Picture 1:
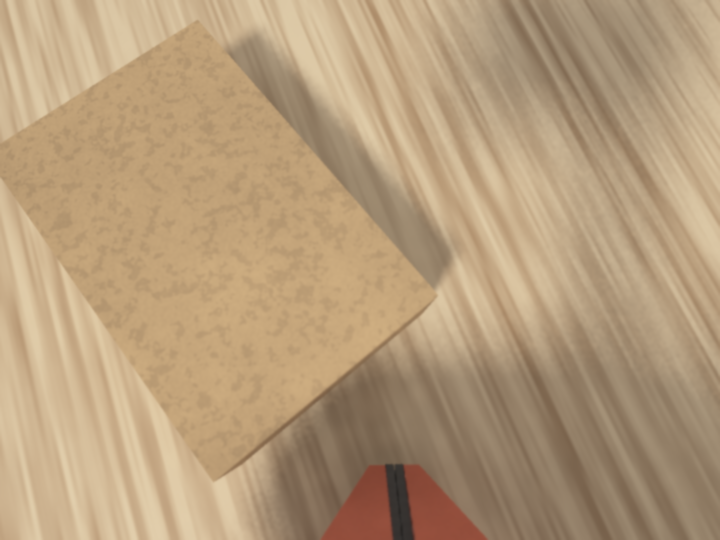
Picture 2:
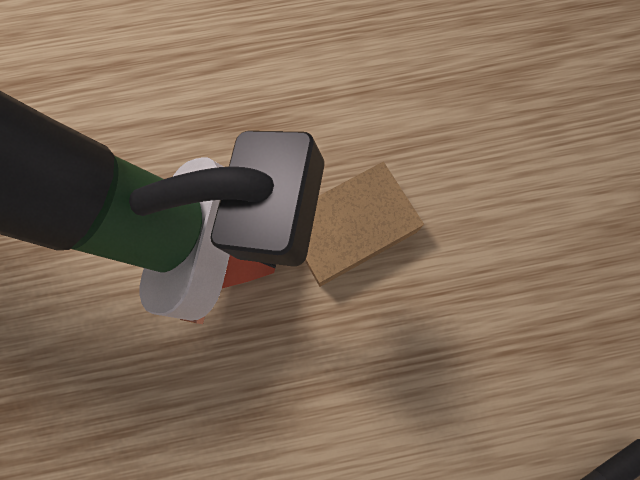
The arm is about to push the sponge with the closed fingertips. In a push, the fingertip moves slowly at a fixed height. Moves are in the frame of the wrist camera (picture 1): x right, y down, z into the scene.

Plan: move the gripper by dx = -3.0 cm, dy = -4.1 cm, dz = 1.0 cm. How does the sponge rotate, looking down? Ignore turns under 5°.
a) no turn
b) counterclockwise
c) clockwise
a
